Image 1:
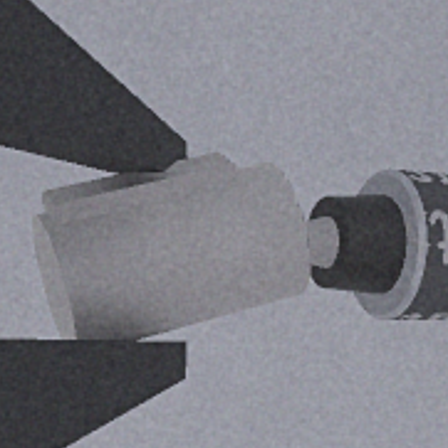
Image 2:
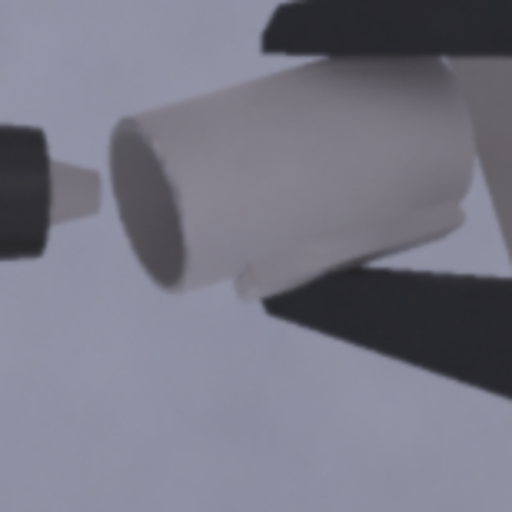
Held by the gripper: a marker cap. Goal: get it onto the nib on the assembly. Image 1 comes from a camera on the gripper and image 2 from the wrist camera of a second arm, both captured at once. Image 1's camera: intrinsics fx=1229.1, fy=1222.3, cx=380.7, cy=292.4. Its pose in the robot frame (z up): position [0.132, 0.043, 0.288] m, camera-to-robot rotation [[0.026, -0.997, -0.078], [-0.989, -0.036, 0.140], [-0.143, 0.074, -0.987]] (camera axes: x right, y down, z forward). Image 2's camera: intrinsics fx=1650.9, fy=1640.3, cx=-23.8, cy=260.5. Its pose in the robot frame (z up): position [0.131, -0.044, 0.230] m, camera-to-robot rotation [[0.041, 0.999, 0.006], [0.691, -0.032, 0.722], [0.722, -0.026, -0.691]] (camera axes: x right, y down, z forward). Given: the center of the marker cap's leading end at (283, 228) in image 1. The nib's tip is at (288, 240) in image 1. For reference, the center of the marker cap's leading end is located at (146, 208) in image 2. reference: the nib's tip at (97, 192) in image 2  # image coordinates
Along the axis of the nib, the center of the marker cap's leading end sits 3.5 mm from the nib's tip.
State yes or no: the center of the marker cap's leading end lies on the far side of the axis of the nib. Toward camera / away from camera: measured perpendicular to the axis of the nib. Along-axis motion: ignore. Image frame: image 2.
no

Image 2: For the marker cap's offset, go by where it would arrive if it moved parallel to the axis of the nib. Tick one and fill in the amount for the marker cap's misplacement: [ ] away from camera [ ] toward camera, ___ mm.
Toward camera, 5.4 mm

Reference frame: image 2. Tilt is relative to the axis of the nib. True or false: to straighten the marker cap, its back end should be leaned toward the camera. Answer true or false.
true

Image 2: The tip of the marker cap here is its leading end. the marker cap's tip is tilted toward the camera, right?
yes
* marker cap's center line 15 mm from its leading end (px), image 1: (170, 257)
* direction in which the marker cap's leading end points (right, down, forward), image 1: [0.89, -0.26, 0.38]
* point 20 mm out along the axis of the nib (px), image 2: (300, 192)
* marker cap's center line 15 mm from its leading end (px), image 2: (290, 163)
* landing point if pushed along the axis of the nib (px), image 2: (109, 208)
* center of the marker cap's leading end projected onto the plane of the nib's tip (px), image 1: (308, 229)

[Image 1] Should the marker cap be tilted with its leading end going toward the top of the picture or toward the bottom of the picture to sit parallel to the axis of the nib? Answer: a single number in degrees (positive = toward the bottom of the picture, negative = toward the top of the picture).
16

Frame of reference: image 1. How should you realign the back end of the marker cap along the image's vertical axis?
Tilt it up
